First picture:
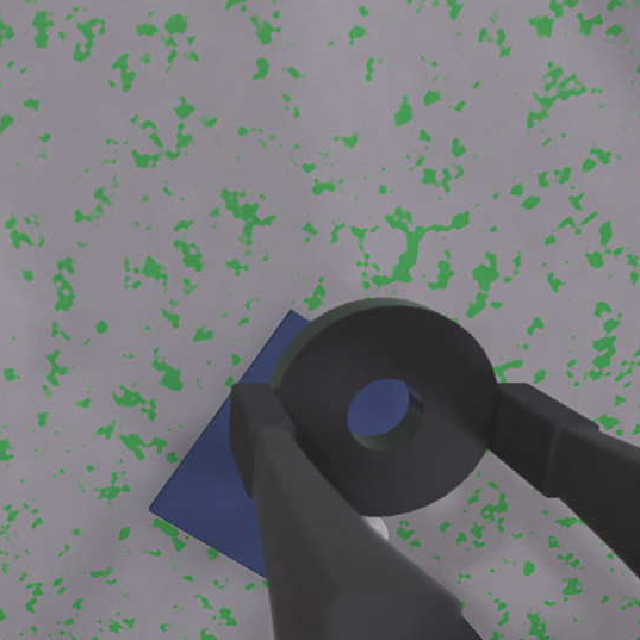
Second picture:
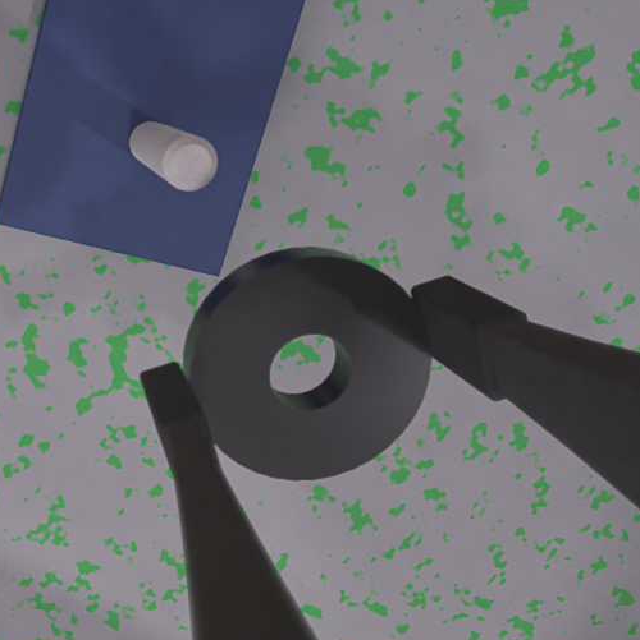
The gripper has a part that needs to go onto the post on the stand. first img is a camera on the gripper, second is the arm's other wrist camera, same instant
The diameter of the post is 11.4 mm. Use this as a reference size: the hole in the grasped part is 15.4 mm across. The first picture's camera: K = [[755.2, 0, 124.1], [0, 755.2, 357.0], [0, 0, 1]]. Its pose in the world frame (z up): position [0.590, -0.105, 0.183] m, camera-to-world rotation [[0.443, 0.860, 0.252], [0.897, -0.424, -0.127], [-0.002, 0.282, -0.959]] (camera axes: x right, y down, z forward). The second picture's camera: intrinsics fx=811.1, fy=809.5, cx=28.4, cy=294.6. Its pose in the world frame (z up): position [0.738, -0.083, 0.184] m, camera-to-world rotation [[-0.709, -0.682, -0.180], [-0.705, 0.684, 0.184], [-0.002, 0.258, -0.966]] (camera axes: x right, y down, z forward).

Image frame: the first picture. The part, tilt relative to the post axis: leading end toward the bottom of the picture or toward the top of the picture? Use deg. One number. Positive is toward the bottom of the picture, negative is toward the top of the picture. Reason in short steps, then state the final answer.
Leading end at (372, 401)
10 mm back along its center line: (388, 418)
If it were straight, that would be at (388, 418)
The difference has a component of 0.6 px toward the top of the picture
At about 4.7 px/mm, that's 0.6 / 4.7 = 0.1 mm
Its back end leans asin(0.1 / 10) = 1° that way, so its leading end points toward the bottom of the picture
Answer: 1
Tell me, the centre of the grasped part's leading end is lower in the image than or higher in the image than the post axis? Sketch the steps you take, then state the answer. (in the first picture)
Leading end at (372, 401), post at (367, 540)
Gap along the axis ≈ 14.5 mm
Pushed straight on, it lands at (353, 380)
Its miss has a component of 159.9 px toward the top of the picture
Scale that way ≈ 3.86 px/mm
Offset = 159.9 / 3.86 = 41.4 mm
Answer: Higher
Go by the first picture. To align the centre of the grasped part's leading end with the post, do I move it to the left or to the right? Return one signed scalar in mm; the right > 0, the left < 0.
7.1
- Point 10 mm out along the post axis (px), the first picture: (380, 562)
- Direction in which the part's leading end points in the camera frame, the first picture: [0.00, -0.27, 0.96]
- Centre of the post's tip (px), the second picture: (191, 164)
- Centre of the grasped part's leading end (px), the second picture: (296, 357)
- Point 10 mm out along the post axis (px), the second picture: (201, 169)
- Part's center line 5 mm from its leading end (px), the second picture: (304, 366)
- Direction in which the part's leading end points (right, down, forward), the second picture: [0.00, -0.27, 0.96]
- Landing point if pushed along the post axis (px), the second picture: (275, 335)
